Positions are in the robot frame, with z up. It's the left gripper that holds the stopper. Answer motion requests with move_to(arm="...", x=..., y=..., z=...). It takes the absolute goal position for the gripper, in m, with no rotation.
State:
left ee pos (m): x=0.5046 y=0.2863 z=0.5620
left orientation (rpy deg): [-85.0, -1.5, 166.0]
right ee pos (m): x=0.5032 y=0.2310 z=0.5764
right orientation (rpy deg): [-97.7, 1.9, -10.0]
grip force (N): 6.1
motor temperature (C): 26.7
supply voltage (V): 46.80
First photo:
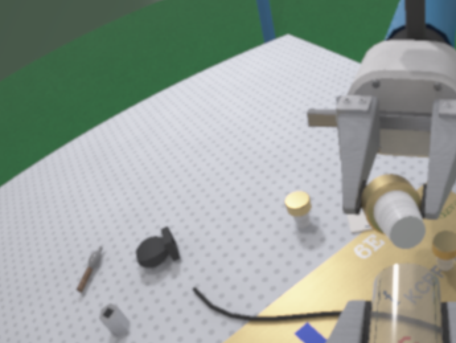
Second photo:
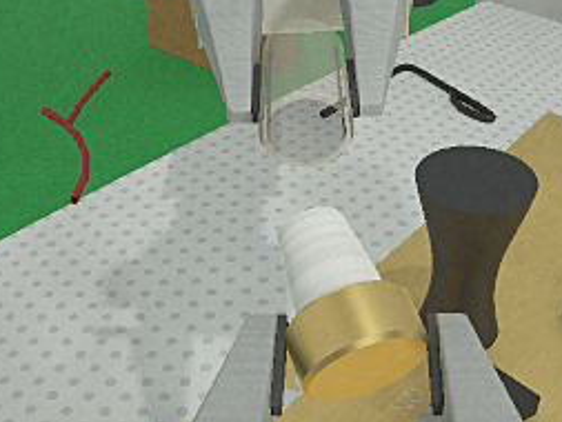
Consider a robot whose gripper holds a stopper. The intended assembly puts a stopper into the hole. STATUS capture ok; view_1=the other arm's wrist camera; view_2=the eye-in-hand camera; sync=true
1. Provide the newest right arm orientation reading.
[-97.7, 1.9, -10.0]
